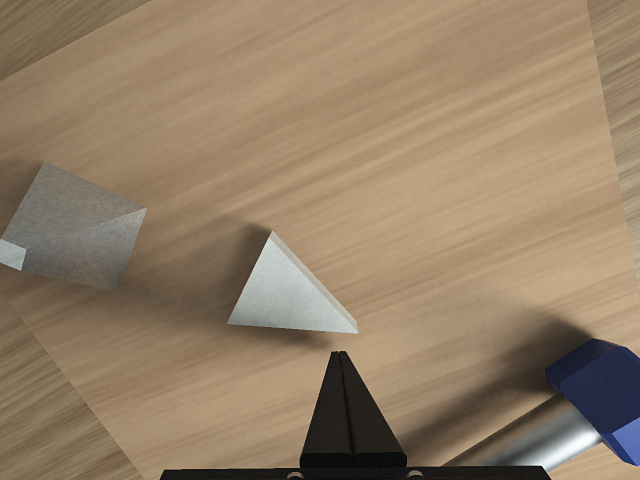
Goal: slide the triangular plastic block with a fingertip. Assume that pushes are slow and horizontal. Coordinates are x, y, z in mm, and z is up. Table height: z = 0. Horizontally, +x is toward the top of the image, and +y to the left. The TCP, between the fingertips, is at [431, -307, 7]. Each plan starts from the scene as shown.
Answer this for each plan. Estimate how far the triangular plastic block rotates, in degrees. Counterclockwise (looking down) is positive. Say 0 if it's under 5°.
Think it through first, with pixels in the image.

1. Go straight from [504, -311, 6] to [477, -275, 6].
Center of mass: [286, 294]
Path: [349, 217] to [272, 272]
Looking along the push, its line passes 13 mm right of the center of mass.
Pushing on the right turns it counterclockwise.
Answer: 32

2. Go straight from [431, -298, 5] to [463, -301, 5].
Center of mass: [286, 294]
Path: [321, 354] to [326, 298]
Looking along the push, its line passes 20 mm right of the center of mass.
Pushing on the right turns it counterclockwise.
Answer: 30
